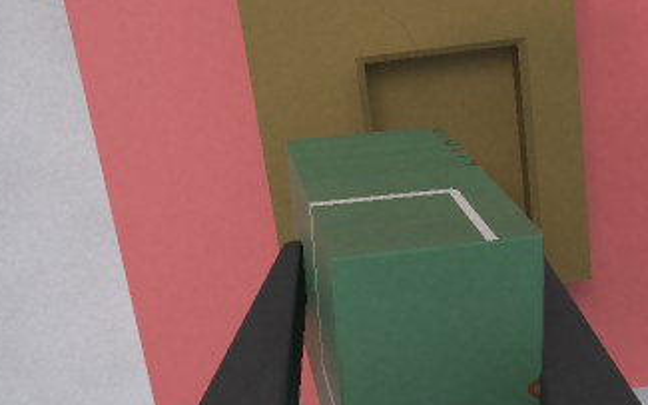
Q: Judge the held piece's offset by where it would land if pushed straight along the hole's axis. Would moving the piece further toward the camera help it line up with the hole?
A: Yes
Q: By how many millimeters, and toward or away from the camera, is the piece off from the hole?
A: 2.3 mm away from the camera.
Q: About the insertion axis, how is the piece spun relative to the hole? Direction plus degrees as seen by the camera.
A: CW 4°
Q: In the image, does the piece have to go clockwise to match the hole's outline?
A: No.
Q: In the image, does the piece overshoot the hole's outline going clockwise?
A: Yes.
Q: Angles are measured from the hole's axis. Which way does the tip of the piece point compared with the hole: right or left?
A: Left
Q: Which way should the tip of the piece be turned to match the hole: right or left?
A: Right
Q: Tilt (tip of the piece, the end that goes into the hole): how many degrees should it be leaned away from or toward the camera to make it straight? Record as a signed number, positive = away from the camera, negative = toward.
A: 3°
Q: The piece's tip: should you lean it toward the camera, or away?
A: away
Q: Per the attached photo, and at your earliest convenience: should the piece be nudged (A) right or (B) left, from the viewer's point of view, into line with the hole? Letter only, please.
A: A
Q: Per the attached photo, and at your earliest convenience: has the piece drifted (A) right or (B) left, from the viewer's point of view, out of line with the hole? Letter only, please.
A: B
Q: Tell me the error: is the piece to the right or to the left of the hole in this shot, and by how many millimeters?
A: To the left, 15.2 millimeters
